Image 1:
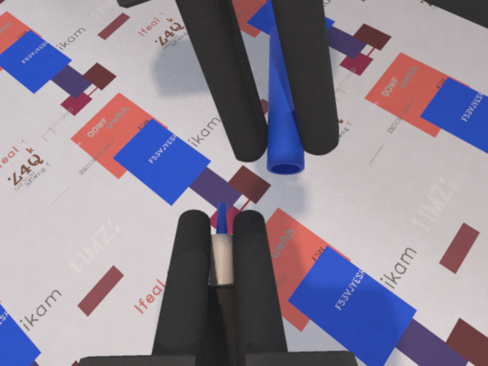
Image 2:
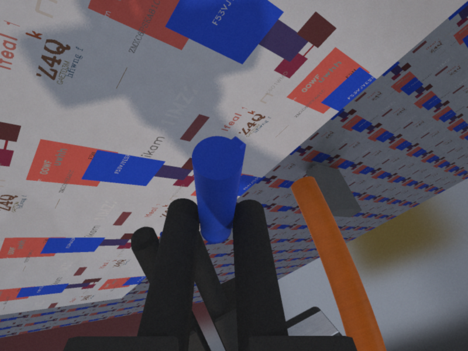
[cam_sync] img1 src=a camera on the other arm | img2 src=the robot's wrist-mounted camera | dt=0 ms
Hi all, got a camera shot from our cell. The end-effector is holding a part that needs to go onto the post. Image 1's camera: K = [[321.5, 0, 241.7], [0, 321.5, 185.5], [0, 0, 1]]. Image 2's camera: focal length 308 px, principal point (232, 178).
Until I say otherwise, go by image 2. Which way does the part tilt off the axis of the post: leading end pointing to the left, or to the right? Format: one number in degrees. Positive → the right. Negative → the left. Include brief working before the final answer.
Leading end at (216, 228)
50 mm back along its center line: (217, 161)
If it were straight, that would be at (211, 174)
The difference has a component of 5.3 px to the right
At about 4.27 px/mm, that's 5.3 / 4.27 = 1.2 mm
Its rear end leans asin(1.2 / 50) = 1° that way, so its leading end points to the left
Final answer: -1
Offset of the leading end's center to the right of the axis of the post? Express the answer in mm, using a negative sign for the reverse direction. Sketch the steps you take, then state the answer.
Leading end at (216, 228), post at (162, 234)
Gap along the axis ≈ 9.3 mm
Pushed straight on, it lands at (216, 234)
Its miss has a component of 53.8 px to the right
Scale that way ≈ 2.46 px/mm
Offset = 53.8 / 2.46 = 21.9 mm
Final answer: +21.9
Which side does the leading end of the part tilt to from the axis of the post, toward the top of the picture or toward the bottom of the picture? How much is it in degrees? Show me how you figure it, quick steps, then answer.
Leading end at (216, 228)
50 mm back along its center line: (217, 161)
If it were straight, that would be at (211, 174)
The difference has a component of 13.1 px toward the top of the picture
At about 3.85 px/mm, that's 13.1 / 3.85 = 3.4 mm
Its rear end leans asin(3.4 / 50) = 4° that way, so its leading end points toward the bottom of the picture
Final answer: 4° down
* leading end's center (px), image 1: (285, 169)
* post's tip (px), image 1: (222, 203)
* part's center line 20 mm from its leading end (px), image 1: (285, 112)
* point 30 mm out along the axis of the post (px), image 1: (222, 119)
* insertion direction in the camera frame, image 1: [0.01, 0.97, -0.24]
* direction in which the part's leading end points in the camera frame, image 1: [-0.04, 0.96, -0.29]
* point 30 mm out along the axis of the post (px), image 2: (145, 211)
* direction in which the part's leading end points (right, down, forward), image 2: [-0.05, 0.46, 0.89]
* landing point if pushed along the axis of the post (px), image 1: (286, 198)
